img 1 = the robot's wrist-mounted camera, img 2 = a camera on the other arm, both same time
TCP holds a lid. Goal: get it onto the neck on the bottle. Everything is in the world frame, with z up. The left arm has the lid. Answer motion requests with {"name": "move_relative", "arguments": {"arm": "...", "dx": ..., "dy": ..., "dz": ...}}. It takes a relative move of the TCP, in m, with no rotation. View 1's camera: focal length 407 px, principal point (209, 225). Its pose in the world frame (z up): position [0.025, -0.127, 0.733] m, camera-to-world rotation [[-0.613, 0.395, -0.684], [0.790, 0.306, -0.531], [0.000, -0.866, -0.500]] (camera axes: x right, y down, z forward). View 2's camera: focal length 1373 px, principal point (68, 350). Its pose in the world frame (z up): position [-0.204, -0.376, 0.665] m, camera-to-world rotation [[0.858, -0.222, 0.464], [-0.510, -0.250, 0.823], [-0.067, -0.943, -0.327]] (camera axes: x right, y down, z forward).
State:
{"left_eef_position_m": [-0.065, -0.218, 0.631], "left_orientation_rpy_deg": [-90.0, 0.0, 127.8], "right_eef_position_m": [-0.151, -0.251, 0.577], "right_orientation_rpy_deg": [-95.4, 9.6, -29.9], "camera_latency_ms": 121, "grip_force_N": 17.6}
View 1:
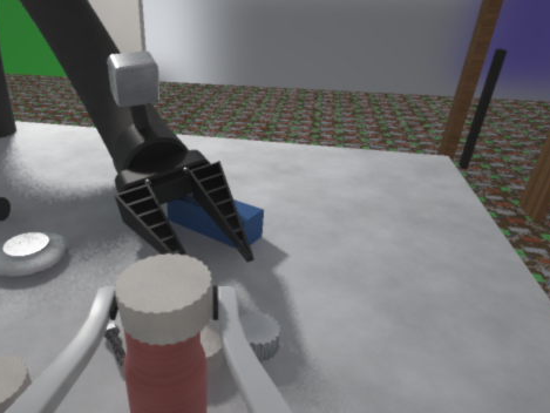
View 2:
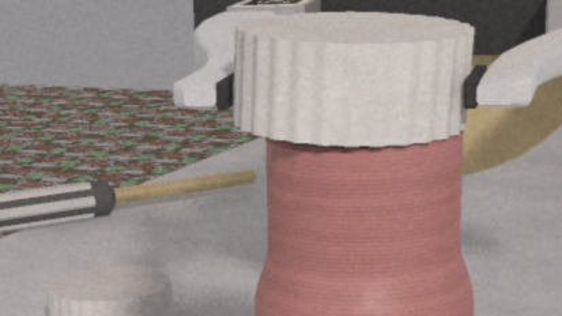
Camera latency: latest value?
121 ms
